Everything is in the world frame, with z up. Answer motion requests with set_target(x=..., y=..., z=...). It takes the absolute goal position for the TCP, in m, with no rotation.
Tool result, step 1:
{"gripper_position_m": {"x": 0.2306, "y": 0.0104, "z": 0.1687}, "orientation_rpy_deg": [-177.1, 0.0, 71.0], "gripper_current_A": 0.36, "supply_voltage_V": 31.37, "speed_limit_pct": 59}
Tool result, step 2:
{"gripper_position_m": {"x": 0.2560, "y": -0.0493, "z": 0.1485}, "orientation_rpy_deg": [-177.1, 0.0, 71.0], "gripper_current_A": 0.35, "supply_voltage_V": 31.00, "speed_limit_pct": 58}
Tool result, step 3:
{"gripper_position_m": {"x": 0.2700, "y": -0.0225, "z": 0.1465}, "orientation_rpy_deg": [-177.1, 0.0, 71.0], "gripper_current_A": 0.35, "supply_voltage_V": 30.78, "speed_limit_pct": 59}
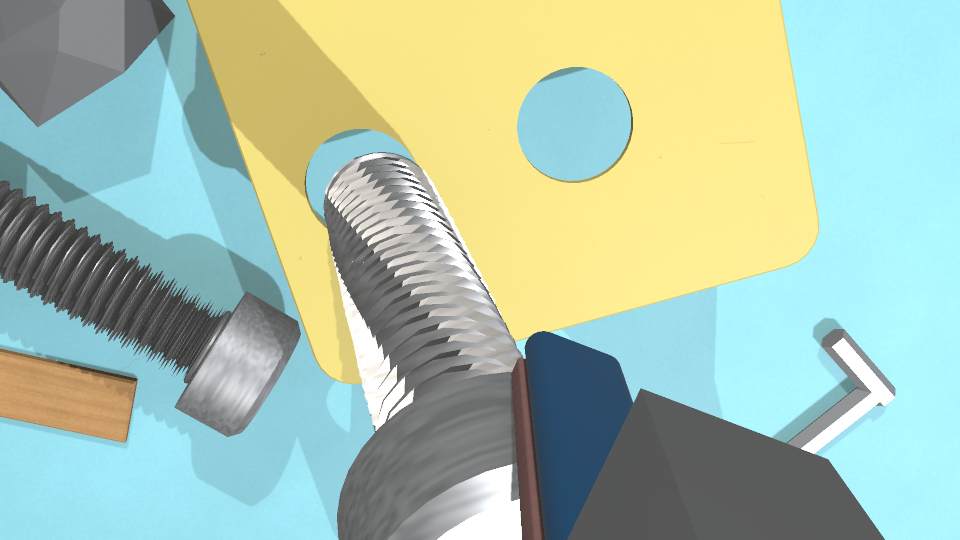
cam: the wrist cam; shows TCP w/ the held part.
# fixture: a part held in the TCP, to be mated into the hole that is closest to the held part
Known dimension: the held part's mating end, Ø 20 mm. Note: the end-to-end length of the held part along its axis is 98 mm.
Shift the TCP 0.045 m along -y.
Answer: set_target(x=0.2700, y=-0.0675, z=0.1465)
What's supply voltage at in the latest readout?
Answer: 30.78 V
